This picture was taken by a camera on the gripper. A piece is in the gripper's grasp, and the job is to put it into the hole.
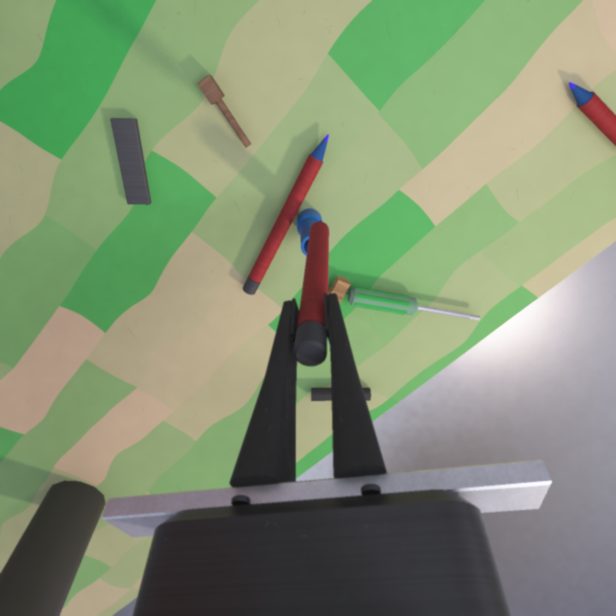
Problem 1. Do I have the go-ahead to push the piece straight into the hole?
Not yet. Tilt the piece's rear end 5° right, pivoting on its leading end. Move the piece 7.9 mm left and 17.1 mm farther from the camera. Then guide it straight in.
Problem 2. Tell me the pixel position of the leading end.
[320, 220]
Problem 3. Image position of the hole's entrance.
[312, 246]
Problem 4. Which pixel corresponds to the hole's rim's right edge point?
[321, 244]
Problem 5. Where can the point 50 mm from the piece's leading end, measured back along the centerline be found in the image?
[318, 251]
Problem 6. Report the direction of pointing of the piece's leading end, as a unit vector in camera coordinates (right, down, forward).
[0.05, -0.53, 0.85]
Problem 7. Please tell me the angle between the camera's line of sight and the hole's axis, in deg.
21°
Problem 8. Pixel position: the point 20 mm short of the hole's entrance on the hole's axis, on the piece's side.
[314, 257]
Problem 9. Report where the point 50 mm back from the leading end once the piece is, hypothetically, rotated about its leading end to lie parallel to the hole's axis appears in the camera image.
[326, 248]
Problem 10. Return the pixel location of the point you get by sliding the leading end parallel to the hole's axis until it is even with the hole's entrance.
[320, 220]
